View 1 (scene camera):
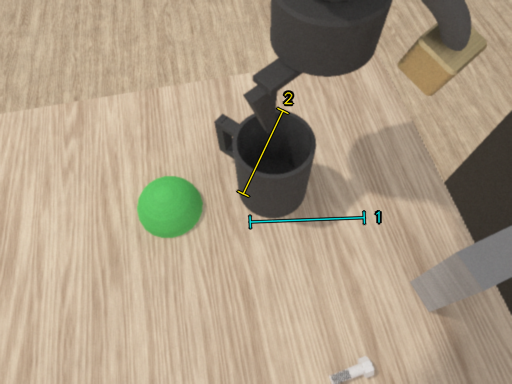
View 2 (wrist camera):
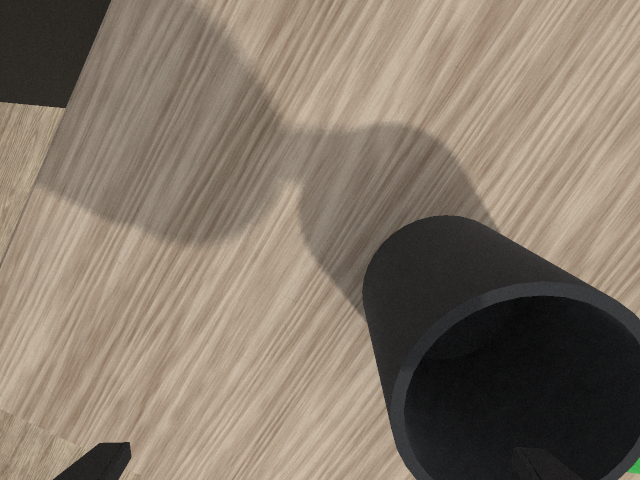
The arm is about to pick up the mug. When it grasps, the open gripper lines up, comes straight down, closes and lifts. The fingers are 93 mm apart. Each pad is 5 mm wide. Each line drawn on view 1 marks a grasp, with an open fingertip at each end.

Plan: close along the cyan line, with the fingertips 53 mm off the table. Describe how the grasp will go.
The fingers miss it, and close on air.
